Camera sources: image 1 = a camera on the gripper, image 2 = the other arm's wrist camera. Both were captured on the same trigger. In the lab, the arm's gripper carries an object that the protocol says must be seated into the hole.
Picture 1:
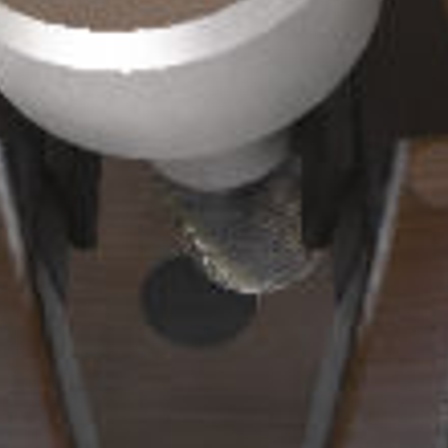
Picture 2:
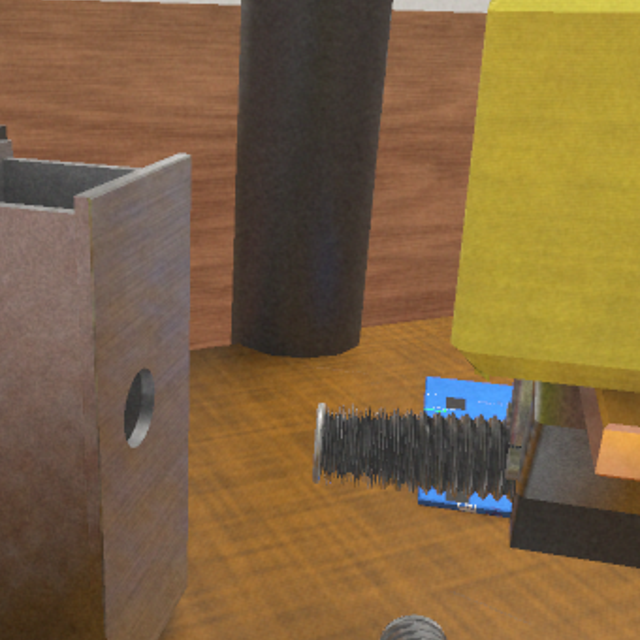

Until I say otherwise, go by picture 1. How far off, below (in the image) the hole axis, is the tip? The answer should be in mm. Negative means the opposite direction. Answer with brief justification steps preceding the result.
Tip at (258, 233), hole at (199, 297)
Gap along the axis ≈ 38.2 mm
Pushed straight in, it lands at (242, 309)
Its miss has a component of 12.3 px toward the bottom of the picture
Scale that way ≈ 6.16 px/mm
Offset = 12.3 / 6.16 = 2.0 mm
Answer: 2.0
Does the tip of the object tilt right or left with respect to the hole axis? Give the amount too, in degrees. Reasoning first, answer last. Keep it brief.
Tip at (258, 233)
50 mm back along its center line: (197, 50)
If it were straight, that would be at (294, 48)
The difference has a component of 96.5 px left
At about 12.54 px/mm, that's 96.5 / 12.54 = 7.7 mm
Its tail end leans asin(7.7 / 50) = 9° that way, so its tip points right
Answer: 9° right
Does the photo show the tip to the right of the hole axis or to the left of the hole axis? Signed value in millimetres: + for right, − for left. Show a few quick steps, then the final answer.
Tip at (258, 233), hole at (199, 297)
Gap along the axis ≈ 38.2 mm
Pushed straight in, it lands at (242, 309)
Its miss has a component of 43.0 px right
Scale that way ≈ 7.12 px/mm
Offset = 43.0 / 7.12 = 6.0 mm
Answer: 6.0
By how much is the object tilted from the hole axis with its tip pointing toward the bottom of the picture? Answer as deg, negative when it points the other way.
0
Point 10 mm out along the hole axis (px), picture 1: (200, 280)
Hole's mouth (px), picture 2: (140, 407)
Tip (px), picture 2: (315, 442)
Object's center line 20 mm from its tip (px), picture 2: (423, 451)
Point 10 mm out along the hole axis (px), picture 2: (185, 414)
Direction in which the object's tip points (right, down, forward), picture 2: [-0.99, -0.07, 0.12]
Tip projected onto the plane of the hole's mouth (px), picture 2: (128, 412)
